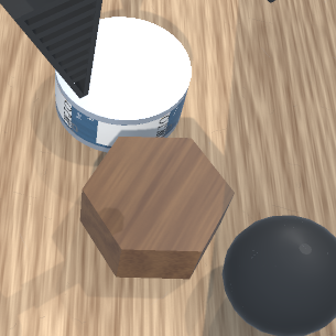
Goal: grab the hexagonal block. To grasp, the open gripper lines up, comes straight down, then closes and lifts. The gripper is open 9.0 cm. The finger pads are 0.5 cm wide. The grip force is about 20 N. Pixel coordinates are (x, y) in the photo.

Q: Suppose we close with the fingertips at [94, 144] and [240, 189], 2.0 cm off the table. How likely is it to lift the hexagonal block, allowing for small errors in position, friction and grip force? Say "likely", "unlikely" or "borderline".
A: borderline
